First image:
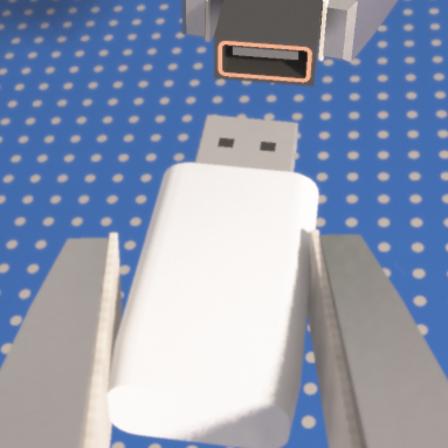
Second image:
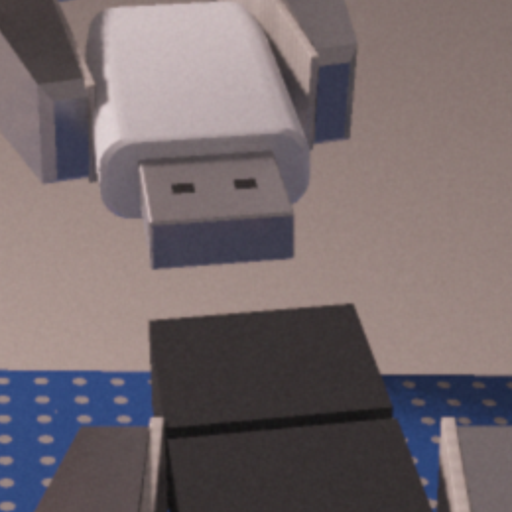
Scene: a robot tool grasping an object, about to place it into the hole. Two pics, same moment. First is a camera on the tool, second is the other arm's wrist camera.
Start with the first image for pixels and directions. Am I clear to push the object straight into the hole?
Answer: Yes. It's lined up and straight, so guide it straight in.

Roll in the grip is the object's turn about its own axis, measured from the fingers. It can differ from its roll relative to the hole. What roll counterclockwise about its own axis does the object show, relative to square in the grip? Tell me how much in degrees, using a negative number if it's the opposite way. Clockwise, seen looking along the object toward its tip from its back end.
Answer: 0.0

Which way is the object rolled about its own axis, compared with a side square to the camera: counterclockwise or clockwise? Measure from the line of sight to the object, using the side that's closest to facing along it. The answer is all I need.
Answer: Counterclockwise
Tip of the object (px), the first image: (251,131)
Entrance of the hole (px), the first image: (264,61)
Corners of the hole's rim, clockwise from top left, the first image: (222,44), (308,50), (306,78), (222,72)
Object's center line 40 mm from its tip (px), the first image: (205,376)
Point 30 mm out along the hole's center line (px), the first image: (239,197)
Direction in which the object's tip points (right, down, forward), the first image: [0.15, -0.61, 0.78]
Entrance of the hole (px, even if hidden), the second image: (252,354)
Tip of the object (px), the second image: (222,242)
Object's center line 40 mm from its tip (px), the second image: (176,55)
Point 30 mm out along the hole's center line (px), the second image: (204,170)
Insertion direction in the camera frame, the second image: [0.16, 0.46, -0.87]
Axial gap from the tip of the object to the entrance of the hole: 16.8 mm
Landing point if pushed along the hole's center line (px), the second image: (252,354)
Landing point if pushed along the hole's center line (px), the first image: (264,61)
